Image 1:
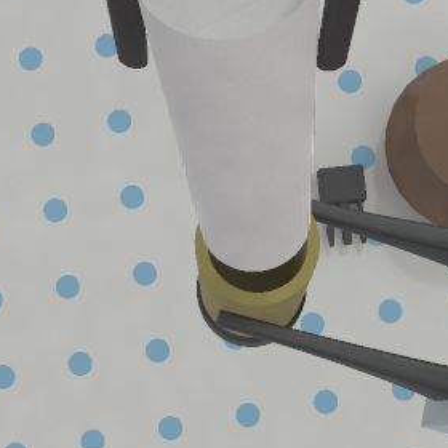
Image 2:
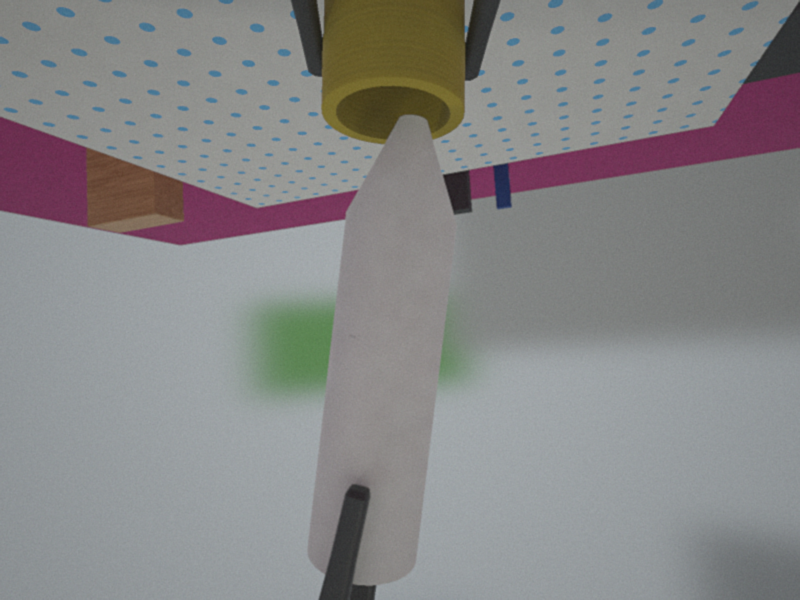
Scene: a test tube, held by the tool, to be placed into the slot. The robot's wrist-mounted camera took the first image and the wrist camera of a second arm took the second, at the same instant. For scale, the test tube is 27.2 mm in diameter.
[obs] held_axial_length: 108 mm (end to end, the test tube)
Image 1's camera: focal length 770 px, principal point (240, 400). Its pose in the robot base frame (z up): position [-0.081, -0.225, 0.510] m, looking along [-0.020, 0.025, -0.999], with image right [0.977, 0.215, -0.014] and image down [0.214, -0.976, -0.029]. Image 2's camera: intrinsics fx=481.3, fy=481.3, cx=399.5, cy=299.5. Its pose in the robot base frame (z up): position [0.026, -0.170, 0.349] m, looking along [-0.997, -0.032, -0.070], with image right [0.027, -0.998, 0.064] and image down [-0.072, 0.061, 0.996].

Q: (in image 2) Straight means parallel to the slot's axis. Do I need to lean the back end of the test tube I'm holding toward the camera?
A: Yes.
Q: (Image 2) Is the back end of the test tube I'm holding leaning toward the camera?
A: No.
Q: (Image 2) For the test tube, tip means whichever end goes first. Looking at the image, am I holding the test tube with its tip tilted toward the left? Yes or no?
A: No
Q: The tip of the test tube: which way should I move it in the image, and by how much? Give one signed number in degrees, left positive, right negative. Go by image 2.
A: 6°
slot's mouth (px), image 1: (257, 243)
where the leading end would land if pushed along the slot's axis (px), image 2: (413, 113)
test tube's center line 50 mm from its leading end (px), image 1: (249, 166)
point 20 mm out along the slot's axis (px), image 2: (391, 194)
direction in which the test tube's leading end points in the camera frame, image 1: [0.07, 0.22, 0.97]
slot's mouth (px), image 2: (393, 115)
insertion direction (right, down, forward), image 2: [0.01, -1.00, 0.09]
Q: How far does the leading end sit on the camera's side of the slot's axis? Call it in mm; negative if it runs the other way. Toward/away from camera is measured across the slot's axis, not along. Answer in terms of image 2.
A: 1.4
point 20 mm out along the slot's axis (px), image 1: (260, 219)
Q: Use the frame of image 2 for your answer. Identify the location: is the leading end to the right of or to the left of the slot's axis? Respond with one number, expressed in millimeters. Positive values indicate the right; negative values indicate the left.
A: 5.0
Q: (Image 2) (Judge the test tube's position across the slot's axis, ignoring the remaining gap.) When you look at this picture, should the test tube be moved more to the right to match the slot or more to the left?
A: left
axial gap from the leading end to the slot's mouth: 1.7 mm
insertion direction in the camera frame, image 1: [-0.02, 0.10, 0.99]
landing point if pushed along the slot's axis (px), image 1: (259, 261)
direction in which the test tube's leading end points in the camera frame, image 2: [0.12, -0.99, -0.02]
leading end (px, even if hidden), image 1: (259, 259)
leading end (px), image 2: (413, 120)
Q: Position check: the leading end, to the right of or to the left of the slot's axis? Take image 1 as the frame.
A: right
